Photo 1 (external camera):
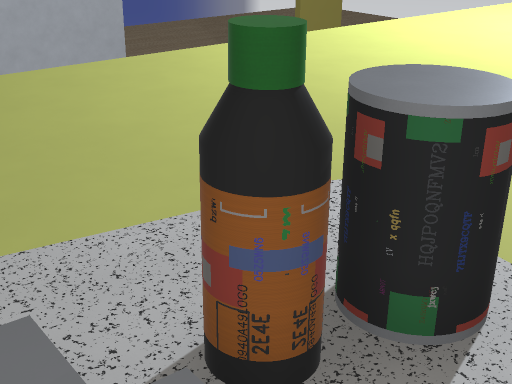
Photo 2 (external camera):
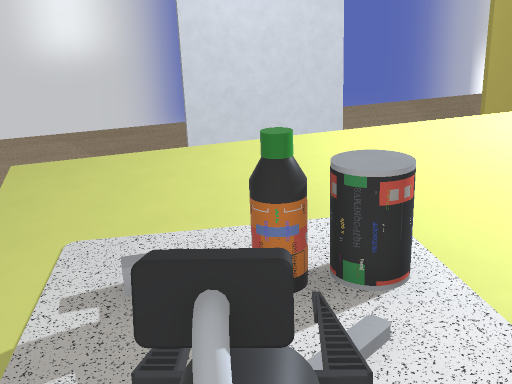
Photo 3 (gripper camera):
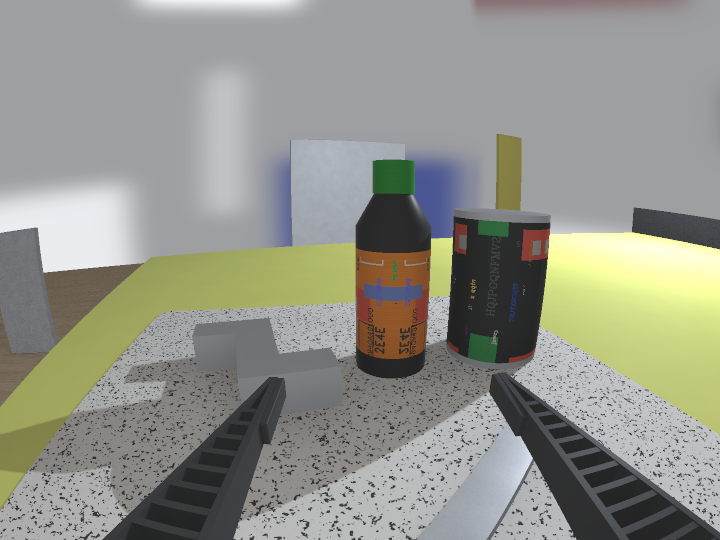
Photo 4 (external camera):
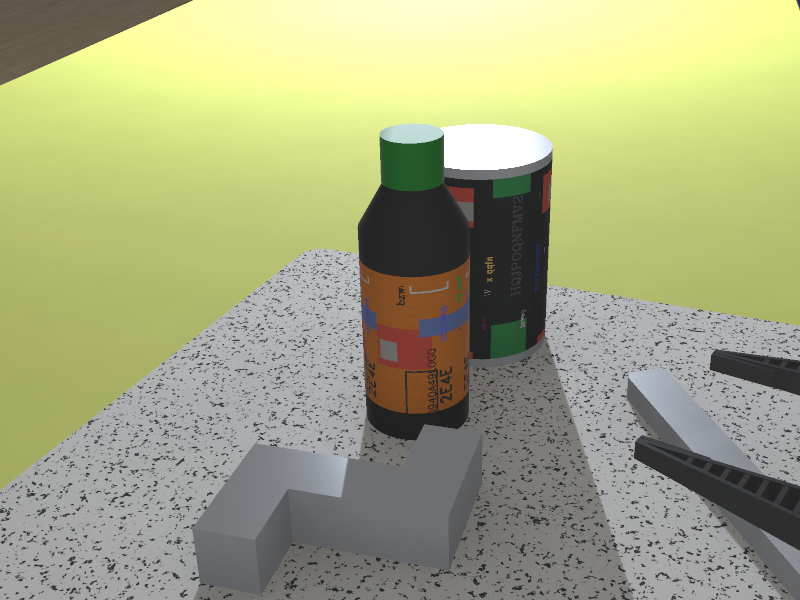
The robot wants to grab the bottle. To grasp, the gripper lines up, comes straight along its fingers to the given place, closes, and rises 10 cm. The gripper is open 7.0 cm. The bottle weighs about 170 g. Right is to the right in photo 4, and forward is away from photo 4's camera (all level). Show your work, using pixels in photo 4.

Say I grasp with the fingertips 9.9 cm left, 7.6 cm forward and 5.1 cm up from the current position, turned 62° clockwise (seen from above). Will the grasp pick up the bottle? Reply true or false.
Open fingertips: (339, 209) and (498, 214)
Their height above the table: 11.0 cm
Way in: clear.
The fingers overlap it by 1.0 cm from their tips.
They meet a corner or a slope.
That's too steep for friction to hold.
Answer: false
